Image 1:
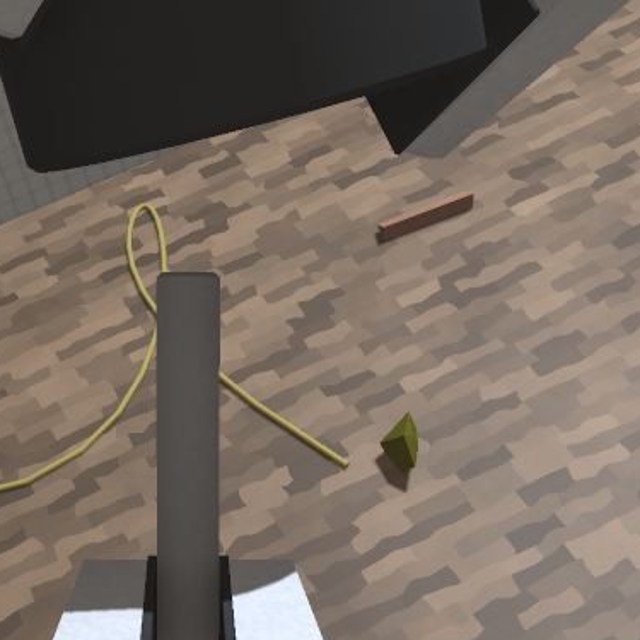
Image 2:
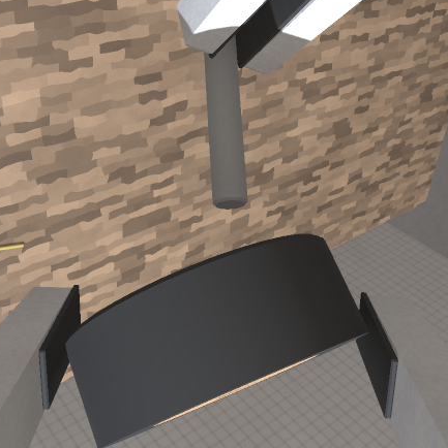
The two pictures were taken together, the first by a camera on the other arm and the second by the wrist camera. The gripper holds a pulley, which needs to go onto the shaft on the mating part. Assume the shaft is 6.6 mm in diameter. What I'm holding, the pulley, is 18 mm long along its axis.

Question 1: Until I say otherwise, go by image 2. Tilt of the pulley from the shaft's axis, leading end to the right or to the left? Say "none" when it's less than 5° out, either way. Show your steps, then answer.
Leading end at (197, 293)
10 mm back along its center line: (219, 347)
If it were straight, that would be at (200, 352)
The difference has a component of 19.3 px to the right
At about 5.88 px/mm, that's 19.3 / 5.88 = 3.3 mm
Its rear end leans asin(3.3 / 10) = 19° that way, so its leading end points to the left
Answer: left
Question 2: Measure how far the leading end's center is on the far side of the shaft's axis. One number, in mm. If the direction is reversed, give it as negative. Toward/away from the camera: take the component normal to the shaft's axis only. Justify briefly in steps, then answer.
Image 2: leading end at (197, 293), shaft at (230, 204)
Image 1: leading end at (251, 113), shaft at (188, 272)
Let g be the gap along the axis, d the offset away from image 2's camera, and s the offset to the right in image 2
s ≈ -6.8 mm
In image 2 it looks 15.1 mm out along the axis: 0.96 g + 0.29 d + 0.01 s = 15.1
In image 1 it looks 6.6 mm across the axis (right is positive): -0.63 d - 0.78 s = 6.6
Solving: g = 16.4 mm, d = -2.1 mm
Answer: -2.1
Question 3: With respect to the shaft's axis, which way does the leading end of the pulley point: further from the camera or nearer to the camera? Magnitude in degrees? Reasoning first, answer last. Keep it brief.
If it were straight, the pulley would be seen about 81° from end-on
It's seen about 80° from end-on
Its rear end leans 81 - 80 = 1° nearer to the camera, so its leading end points further from the camera
Answer: 1° further
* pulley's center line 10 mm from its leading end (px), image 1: (229, 13)
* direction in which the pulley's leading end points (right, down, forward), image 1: [0.25, 0.92, 0.30]
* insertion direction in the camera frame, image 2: [-0.06, -0.95, 0.30]
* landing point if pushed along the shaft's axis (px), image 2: (193, 203)
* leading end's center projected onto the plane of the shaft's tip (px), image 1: (250, 274)
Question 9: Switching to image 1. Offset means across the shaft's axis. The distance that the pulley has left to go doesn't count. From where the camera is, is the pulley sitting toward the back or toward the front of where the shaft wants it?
back
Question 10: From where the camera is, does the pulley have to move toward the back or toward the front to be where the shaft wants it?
front
